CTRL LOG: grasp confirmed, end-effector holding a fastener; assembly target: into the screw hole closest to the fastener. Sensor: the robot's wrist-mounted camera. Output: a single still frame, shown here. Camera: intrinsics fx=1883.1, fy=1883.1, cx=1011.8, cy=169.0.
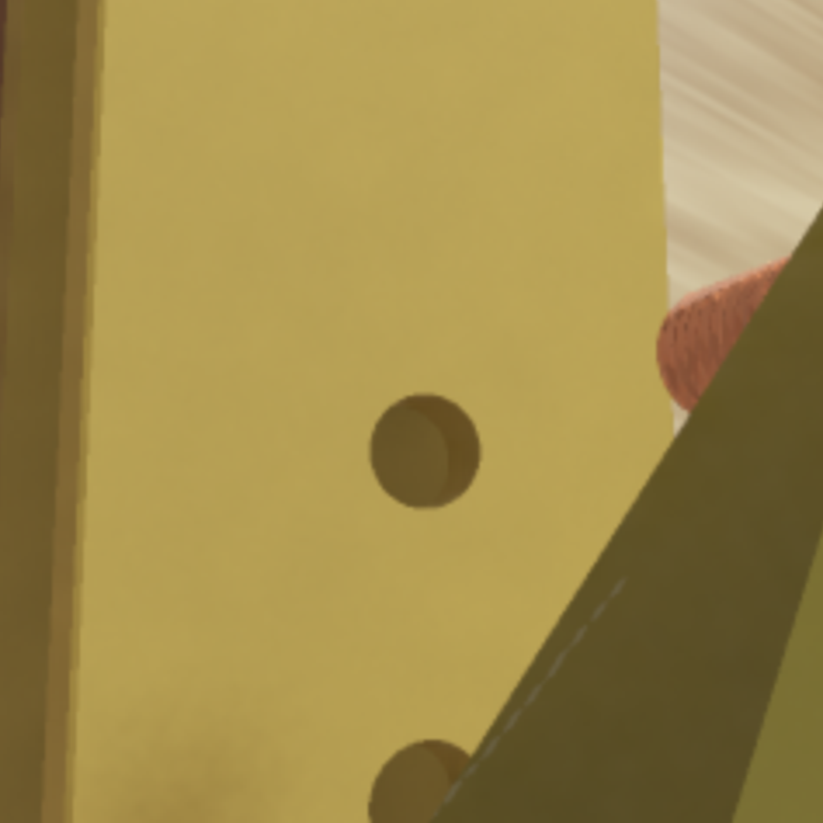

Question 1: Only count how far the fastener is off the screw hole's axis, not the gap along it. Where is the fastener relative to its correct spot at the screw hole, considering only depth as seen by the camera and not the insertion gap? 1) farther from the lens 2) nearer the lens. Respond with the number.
1

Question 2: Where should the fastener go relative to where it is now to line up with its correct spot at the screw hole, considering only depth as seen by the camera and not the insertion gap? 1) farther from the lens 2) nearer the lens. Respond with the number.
2

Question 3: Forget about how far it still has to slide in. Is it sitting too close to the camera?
No
